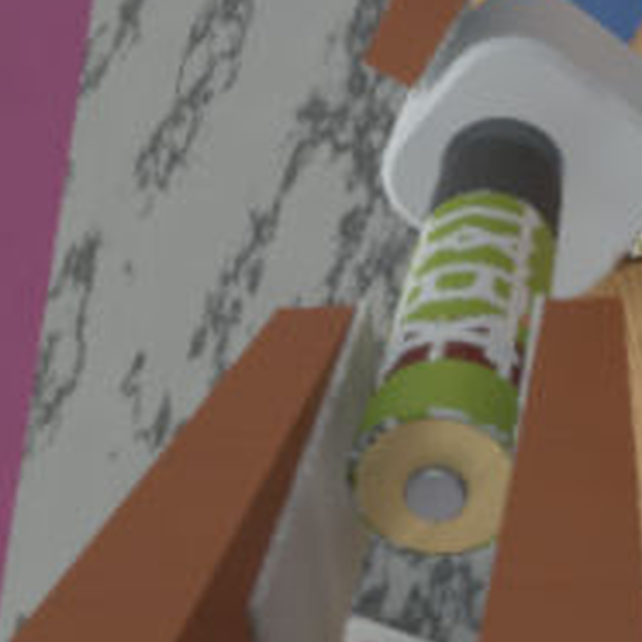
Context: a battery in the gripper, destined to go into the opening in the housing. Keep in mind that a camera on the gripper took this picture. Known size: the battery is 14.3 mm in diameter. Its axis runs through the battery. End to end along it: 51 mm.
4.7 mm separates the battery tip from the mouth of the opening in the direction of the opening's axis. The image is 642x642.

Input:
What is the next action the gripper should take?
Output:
It's lined up and straight, so guide it straight in.
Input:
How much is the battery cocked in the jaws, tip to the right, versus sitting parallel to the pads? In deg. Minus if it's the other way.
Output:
0
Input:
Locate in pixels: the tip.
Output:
(500, 192)
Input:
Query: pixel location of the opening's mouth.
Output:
(503, 174)
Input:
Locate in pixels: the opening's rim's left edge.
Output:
(440, 162)
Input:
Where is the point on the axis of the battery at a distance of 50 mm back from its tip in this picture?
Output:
(437, 487)
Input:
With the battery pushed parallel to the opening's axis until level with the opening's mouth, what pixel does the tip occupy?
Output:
(504, 173)
